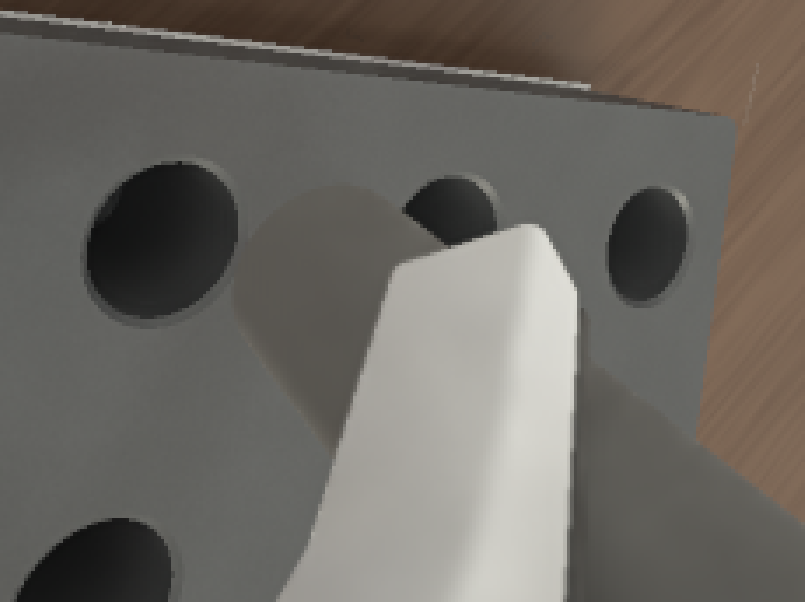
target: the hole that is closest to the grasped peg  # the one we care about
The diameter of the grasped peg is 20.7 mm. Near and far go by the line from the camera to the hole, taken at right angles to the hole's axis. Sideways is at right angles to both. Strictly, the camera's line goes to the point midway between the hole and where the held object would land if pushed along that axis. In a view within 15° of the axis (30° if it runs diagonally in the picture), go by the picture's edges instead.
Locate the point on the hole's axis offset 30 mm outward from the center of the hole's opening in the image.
(266, 294)
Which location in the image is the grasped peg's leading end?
(320, 270)
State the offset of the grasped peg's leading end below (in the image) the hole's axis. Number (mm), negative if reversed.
-5.1
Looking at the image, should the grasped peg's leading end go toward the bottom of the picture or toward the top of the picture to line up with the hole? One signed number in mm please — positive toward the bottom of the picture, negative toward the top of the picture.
5.1
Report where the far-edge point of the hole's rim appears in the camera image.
(229, 271)
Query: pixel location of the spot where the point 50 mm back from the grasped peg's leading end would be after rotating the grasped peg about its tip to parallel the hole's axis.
(622, 416)
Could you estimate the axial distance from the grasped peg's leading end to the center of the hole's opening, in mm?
46.7 mm
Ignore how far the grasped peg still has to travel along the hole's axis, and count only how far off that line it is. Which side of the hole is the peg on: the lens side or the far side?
the lens side
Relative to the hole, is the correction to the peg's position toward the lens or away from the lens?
Away from the lens
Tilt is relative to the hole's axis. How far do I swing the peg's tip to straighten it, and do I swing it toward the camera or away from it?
4°, toward the camera
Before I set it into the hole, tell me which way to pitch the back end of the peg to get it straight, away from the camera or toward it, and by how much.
Away from the camera by 4°
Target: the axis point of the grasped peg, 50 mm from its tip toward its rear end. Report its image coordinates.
(546, 500)
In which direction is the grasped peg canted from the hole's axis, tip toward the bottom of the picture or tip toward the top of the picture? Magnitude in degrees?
up, 9 degrees
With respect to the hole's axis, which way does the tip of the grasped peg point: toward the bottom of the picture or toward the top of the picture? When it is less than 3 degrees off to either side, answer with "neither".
up
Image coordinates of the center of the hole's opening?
(169, 241)
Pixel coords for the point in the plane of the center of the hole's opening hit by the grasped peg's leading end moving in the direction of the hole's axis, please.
(157, 191)
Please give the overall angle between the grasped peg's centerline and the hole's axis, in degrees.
10 degrees
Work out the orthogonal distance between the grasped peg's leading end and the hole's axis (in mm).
7.5 mm
